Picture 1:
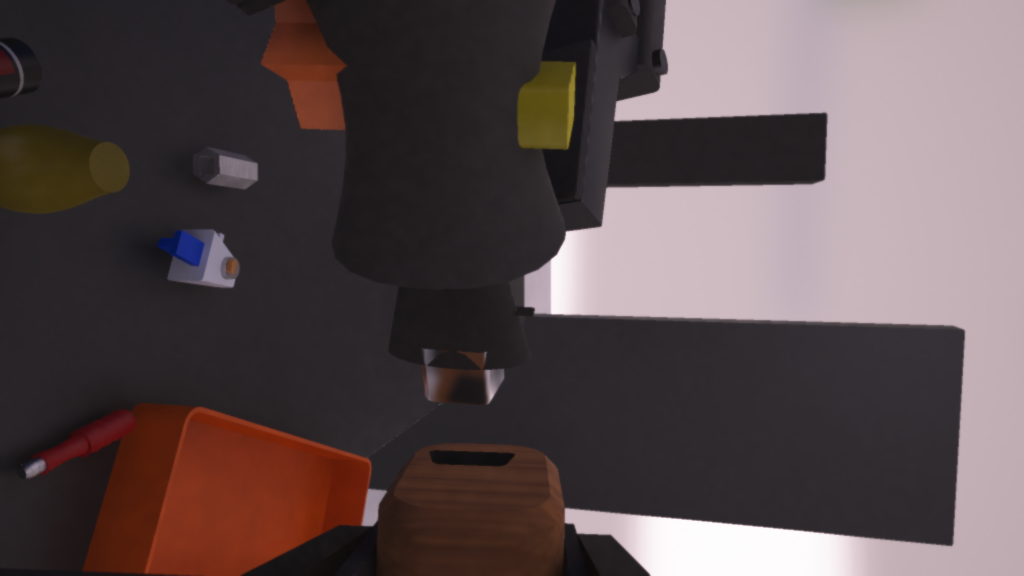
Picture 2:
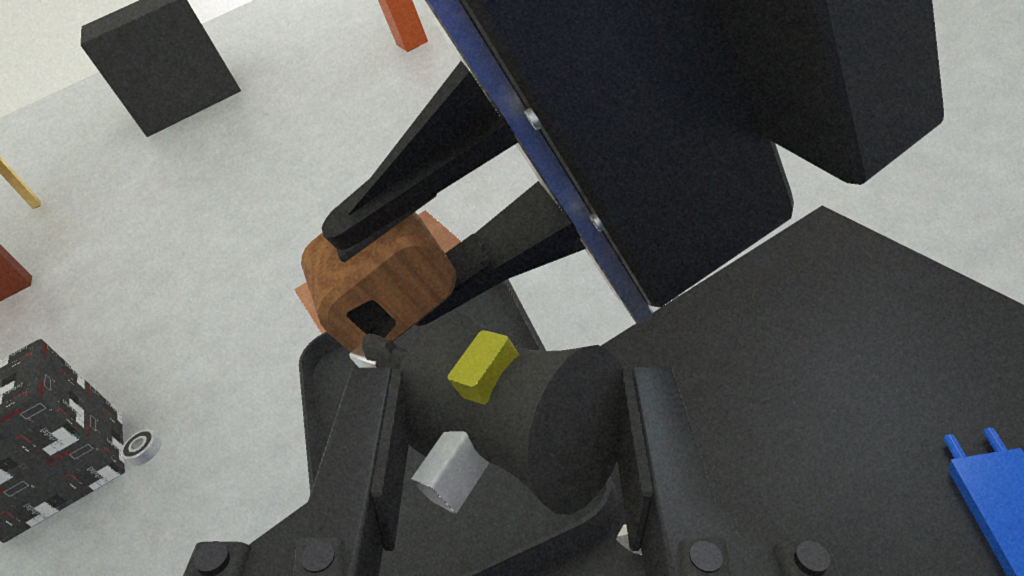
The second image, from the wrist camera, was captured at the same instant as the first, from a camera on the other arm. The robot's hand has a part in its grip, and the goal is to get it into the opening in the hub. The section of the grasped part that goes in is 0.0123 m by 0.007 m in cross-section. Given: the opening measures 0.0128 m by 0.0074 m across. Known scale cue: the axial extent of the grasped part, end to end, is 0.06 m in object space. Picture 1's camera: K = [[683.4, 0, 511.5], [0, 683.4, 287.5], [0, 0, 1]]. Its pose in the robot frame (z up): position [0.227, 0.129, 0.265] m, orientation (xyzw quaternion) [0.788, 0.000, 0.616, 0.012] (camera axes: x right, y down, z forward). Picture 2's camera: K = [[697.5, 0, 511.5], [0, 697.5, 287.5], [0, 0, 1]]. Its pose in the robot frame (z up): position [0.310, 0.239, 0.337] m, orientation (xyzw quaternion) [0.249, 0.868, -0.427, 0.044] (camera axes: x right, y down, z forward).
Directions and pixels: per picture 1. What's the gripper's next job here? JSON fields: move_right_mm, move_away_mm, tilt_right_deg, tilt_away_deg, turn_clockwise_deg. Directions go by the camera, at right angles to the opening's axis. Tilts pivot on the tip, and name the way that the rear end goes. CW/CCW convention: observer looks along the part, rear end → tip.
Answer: {"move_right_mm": 1.7, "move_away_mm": -5.2, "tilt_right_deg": 4, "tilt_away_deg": 30, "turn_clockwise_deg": -7}
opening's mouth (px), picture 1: (470, 458)
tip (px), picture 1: (461, 388)
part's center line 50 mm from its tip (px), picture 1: (437, 46)
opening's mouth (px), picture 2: (373, 320)
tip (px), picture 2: (371, 360)
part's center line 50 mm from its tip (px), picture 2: (537, 414)
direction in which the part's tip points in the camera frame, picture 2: [-0.75, -0.14, 0.65]
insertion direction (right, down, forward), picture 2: [-0.39, -0.50, 0.77]
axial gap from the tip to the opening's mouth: 9.1 mm
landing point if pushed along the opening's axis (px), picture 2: (362, 338)
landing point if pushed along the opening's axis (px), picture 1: (459, 448)
